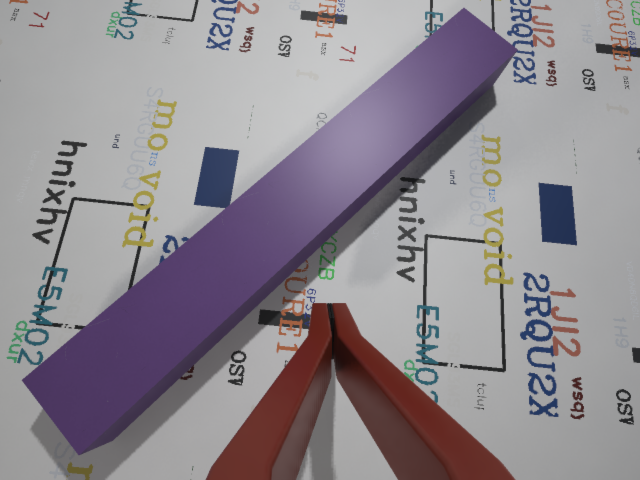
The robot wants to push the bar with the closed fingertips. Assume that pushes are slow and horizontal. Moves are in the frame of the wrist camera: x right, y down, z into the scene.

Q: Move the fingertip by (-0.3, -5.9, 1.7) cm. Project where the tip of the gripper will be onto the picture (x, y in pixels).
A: (321, 174)

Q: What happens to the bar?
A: It slides along with almost no turn.
